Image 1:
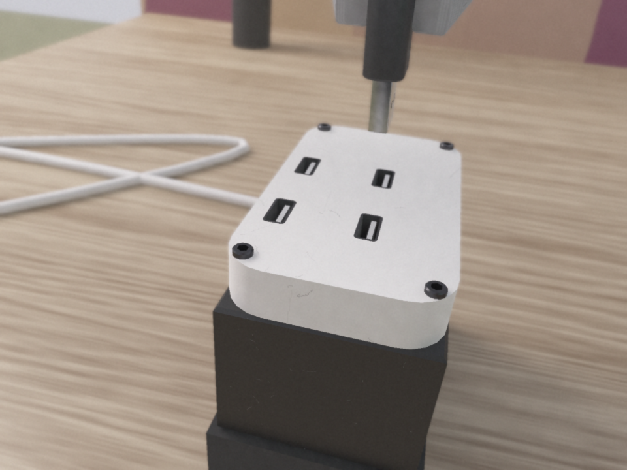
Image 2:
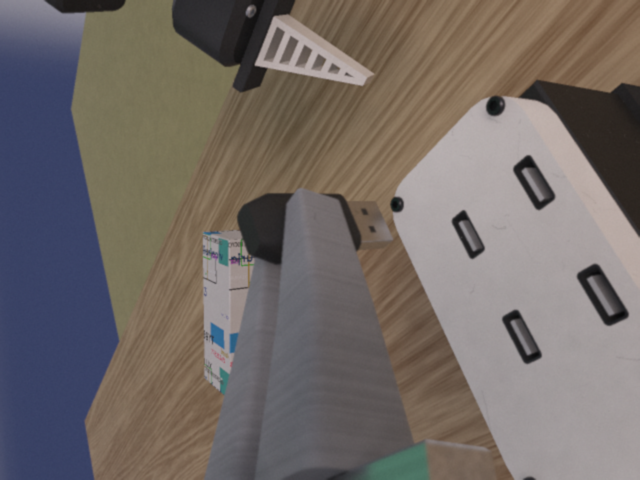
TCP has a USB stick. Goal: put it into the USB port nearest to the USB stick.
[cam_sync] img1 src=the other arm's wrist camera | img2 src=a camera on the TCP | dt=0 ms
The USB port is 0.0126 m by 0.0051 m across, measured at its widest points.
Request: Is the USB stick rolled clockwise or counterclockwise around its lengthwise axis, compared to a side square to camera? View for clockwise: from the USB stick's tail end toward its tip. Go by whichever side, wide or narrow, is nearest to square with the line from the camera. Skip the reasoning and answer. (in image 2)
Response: counterclockwise
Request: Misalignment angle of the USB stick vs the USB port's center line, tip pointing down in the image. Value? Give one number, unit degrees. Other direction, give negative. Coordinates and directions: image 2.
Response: 1.0
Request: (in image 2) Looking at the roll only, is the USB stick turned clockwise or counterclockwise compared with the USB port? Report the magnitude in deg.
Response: 0.0°
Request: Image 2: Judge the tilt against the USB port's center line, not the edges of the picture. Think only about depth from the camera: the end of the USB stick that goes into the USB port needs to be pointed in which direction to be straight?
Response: Toward the camera
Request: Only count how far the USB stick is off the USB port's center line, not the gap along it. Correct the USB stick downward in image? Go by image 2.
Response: Yes
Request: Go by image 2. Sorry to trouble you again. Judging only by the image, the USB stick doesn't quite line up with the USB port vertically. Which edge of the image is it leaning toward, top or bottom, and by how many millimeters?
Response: Top, 4.5 mm
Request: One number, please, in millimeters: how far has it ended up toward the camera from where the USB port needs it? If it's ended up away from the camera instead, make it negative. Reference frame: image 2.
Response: -2.1 mm
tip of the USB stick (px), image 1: [380, 124]
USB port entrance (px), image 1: [368, 226]
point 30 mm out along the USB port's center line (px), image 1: [384, 122]
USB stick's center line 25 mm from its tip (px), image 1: [392, 10]
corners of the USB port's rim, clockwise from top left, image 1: [363, 214], [380, 217], [374, 240], [355, 236]
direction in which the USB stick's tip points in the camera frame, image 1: [-0.03, 0.85, 0.52]
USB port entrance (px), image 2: [467, 234]
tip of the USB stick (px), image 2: [380, 224]
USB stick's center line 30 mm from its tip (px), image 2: [282, 228]
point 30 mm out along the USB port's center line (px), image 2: [390, 241]
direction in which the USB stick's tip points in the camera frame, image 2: [0.80, -0.05, 0.59]
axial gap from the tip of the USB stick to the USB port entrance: 31.2 mm
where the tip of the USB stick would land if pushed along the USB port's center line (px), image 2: [461, 219]
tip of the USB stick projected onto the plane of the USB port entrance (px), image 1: [364, 235]
